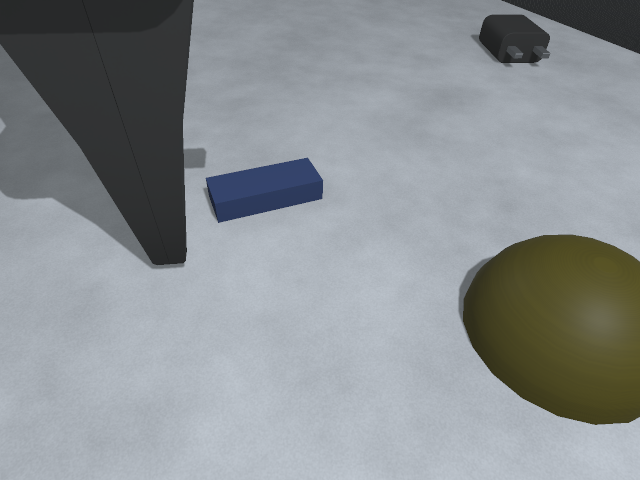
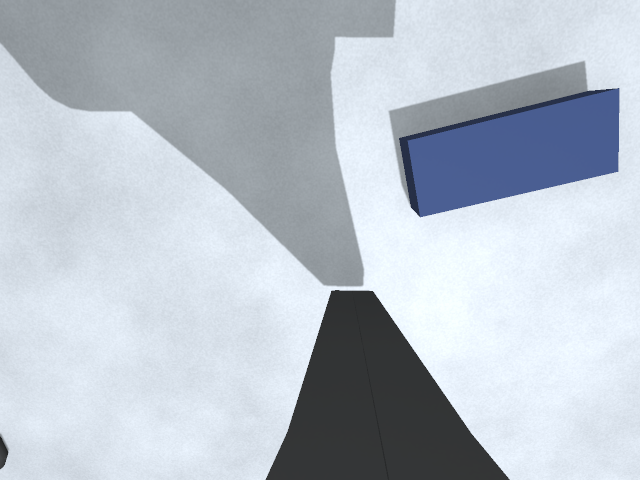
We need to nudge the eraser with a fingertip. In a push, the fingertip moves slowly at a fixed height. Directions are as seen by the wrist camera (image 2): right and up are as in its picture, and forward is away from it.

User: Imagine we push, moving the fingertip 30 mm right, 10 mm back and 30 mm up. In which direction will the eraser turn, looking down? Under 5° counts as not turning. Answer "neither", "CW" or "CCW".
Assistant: CW
